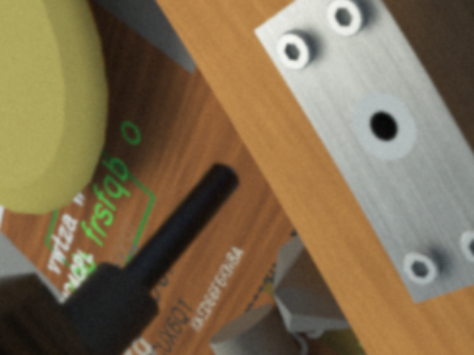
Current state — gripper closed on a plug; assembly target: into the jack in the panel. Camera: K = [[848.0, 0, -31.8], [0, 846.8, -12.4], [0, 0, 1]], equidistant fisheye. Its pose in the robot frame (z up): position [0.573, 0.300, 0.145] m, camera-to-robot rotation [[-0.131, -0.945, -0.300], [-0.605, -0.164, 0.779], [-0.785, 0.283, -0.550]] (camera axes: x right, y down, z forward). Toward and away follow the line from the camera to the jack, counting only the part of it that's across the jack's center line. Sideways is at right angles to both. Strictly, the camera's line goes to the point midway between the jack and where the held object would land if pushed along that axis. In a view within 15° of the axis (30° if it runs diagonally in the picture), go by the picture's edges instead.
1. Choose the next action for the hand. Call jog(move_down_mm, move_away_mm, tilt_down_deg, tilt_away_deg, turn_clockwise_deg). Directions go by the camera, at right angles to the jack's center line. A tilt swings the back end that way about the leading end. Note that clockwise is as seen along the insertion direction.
jog(7.7, 0.0, -13, -14, 0)
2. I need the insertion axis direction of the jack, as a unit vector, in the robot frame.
[0.00, 0.00, -1.00]
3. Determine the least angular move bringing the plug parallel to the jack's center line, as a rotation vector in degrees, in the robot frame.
[-1, 19, 0]
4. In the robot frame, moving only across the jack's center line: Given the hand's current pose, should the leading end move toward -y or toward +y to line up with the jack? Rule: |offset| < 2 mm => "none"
-y
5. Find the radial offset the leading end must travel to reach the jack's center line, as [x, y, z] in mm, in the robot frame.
[-5.0, -5.8, 0.0]
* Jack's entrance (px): (383, 126)
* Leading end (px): (228, 172)
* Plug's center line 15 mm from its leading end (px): (146, 268)
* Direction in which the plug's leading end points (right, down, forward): [0.69, -0.57, 0.43]
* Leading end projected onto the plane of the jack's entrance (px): (348, 82)
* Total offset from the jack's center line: 7.7 mm
